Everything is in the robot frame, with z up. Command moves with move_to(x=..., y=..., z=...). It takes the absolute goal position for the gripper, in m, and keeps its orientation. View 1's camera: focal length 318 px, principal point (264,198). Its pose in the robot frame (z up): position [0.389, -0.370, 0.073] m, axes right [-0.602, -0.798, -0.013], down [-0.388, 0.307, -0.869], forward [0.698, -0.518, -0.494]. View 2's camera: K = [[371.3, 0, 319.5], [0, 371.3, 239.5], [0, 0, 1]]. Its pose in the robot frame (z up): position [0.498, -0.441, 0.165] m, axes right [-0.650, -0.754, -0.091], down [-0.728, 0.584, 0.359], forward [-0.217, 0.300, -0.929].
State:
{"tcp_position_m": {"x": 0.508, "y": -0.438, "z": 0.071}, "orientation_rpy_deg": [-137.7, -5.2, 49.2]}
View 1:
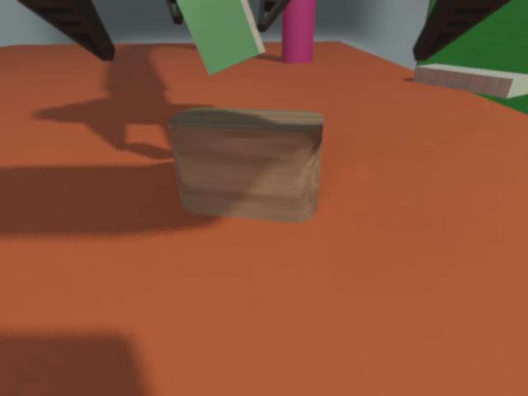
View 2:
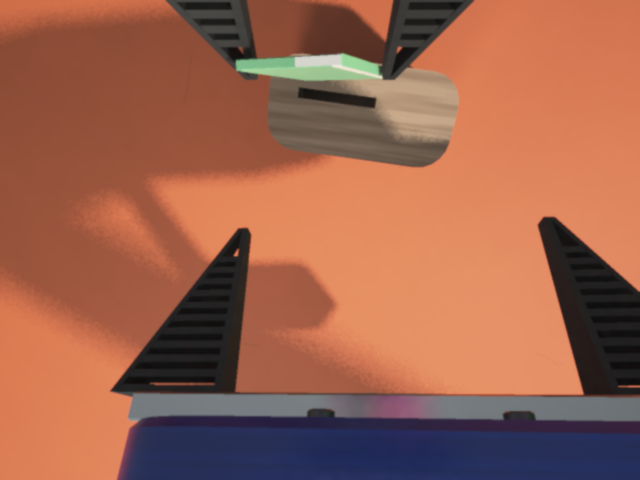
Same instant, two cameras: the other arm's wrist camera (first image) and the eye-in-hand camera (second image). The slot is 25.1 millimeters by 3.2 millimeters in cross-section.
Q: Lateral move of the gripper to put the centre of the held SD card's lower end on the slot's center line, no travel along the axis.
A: move_to(x=0.506, y=-0.432, z=0.071)
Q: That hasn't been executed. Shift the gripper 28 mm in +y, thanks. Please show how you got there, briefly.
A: Now at {"x": 0.508, "y": -0.438, "z": 0.071}
Move by {"x": 0.000, "y": 0.028, "z": 0.000}
x: 0.508 + 0.000 = 0.508
y: -0.438 + 0.028 = -0.410
z: 0.071 + 0.000 = 0.071
=> move_to(x=0.508, y=-0.410, z=0.071)
